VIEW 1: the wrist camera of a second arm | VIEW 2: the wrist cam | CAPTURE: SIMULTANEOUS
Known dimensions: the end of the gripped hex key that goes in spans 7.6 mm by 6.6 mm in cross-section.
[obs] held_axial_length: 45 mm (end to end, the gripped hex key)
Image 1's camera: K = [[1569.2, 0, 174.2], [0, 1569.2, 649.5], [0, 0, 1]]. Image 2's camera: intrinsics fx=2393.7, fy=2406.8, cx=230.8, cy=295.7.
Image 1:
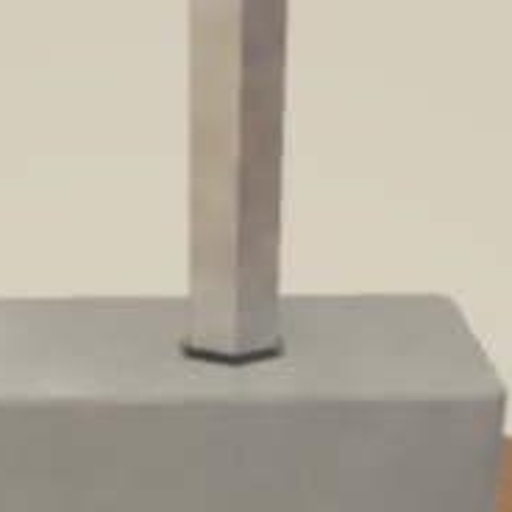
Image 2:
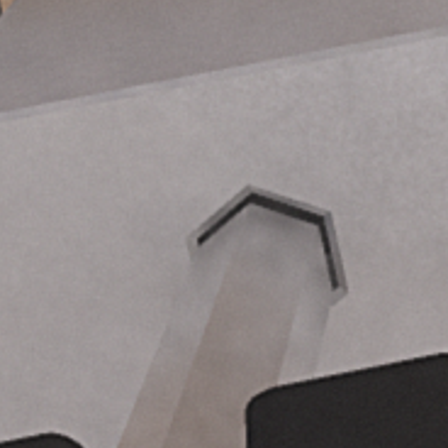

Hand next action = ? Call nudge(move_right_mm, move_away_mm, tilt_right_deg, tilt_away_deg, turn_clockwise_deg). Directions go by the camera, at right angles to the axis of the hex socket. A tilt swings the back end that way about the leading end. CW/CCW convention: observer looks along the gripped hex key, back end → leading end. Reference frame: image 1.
nudge(0.0, 0.0, 0, 0, 0)

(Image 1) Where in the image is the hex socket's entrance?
(231, 346)

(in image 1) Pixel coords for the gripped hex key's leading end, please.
(232, 344)

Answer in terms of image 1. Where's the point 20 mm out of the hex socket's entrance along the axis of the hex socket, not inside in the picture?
(236, 75)

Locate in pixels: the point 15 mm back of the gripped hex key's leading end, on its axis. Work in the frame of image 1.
(235, 145)

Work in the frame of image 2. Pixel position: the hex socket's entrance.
(267, 265)

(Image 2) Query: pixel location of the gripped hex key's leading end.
(266, 267)

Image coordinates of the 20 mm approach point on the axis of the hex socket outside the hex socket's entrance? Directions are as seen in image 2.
(224, 407)

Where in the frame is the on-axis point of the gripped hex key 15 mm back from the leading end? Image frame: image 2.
(235, 367)

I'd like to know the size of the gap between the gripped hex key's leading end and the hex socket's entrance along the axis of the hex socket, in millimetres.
0.2

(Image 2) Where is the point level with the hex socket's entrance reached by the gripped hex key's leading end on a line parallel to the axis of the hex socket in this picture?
(266, 266)

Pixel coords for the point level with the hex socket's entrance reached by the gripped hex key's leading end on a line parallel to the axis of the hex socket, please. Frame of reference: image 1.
(232, 346)
